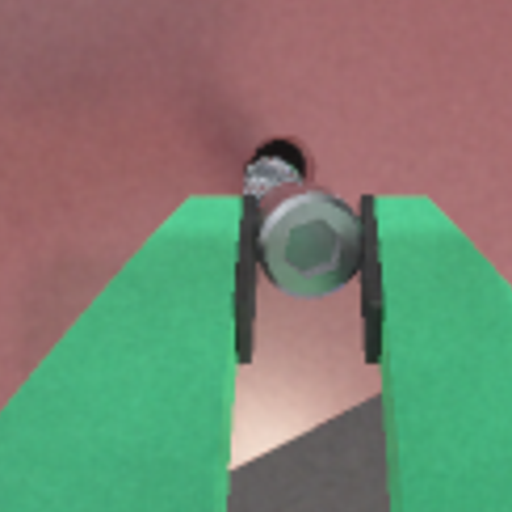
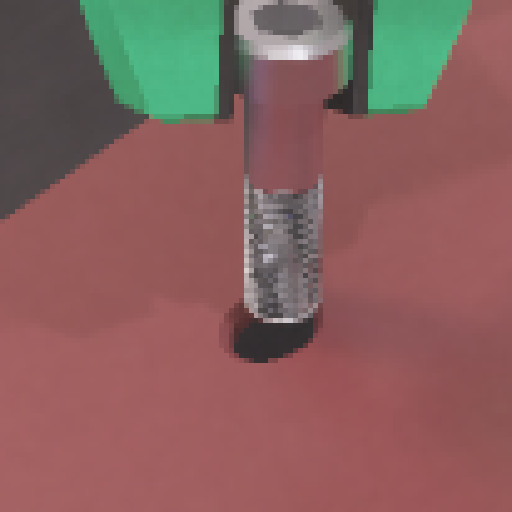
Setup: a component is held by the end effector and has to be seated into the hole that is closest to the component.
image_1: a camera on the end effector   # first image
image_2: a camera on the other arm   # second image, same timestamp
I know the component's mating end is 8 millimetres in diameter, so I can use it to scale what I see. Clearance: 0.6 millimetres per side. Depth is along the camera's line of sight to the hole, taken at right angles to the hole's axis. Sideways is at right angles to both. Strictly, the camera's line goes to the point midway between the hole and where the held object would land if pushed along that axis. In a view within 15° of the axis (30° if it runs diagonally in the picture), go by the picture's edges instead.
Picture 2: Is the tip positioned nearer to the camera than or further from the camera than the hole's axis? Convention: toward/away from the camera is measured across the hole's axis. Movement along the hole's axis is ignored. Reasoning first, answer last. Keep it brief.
Picture 2: tip at [281, 302], hole at [270, 324]
Picture 1: tip at [269, 184], hole at [280, 173]
Let g be the gap along the axis, d the offset away from picture 2's camera, and s the offset to the right in picture 2
s ≈ 1.8 mm
In picture 2 it looks 1.8 mm out along the axis: 0.78 g + 0.63 d = 1.8
In picture 1 it looks 2.1 mm across the axis (down is positive): 0.91 d + 0.41 s = 2.1
Solving: g = 1.1 mm, d = 1.5 mm
Answer: further

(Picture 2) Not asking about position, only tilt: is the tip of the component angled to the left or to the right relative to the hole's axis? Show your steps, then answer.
Tip at [281, 302]
30 mm back along its center line: [285, 45]
If it were straight, that would be at [208, 58]
The difference has a component of 78.2 px to the right
At about 10.76 px/mm, that's 78.2 / 10.76 = 7.3 mm
Its rear end leans asin(7.3 / 30) = 14° that way, so its tip points to the left
Answer: left

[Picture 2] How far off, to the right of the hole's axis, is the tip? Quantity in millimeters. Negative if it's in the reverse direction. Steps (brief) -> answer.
Tip at [281, 302], hole at [270, 324]
Gap along the axis ≈ 1.0 mm
Pushed straight in, it lands at [284, 309]
Its miss has a component of 17.0 px to the right
Scale that way ≈ 9.7 px/mm
Offset = 17.0 / 9.7 = 1.8 mm
Answer: 1.8

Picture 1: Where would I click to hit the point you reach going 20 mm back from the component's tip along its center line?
[293, 219]

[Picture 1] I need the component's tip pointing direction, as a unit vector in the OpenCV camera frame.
[-0.18, -0.24, 0.95]

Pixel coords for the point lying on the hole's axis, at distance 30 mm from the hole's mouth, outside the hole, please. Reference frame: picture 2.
[195, 81]

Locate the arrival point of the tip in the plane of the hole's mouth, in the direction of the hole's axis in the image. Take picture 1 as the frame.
[267, 182]

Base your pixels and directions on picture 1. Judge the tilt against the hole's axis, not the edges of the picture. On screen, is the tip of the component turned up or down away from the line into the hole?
down

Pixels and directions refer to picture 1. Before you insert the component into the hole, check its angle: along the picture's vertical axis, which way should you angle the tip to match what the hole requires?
Up
